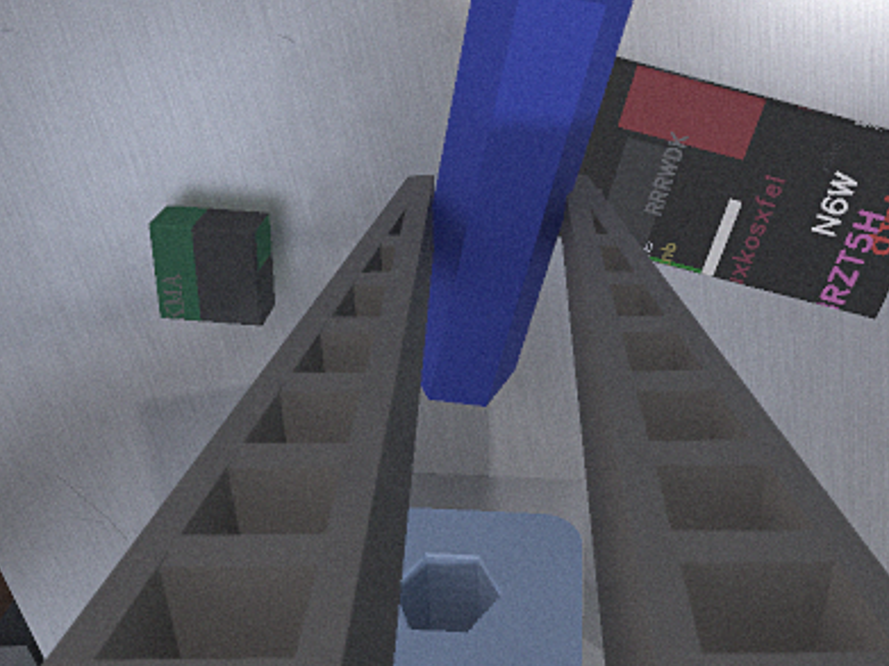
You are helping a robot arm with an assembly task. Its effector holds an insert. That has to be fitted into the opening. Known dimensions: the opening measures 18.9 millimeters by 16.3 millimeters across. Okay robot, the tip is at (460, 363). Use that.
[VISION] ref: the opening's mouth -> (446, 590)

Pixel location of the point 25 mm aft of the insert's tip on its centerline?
(486, 258)
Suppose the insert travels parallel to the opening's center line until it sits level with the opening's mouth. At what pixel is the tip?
(466, 559)
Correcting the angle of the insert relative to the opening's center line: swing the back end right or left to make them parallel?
left
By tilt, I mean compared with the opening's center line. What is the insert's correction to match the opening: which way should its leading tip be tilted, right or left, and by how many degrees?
Right, 10 degrees
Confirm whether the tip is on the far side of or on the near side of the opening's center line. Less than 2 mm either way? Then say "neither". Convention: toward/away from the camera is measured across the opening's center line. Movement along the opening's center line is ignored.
far side
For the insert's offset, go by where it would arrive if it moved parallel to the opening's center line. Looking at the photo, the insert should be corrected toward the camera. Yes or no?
Yes
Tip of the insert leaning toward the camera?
No
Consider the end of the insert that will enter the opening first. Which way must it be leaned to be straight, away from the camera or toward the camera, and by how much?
Toward the camera, 19°
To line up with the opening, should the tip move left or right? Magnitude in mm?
3.8 mm left
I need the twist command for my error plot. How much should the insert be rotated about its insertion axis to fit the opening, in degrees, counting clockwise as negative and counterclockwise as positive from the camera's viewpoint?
-5°
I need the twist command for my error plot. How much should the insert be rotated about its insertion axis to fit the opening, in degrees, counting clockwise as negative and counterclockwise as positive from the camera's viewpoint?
-5°
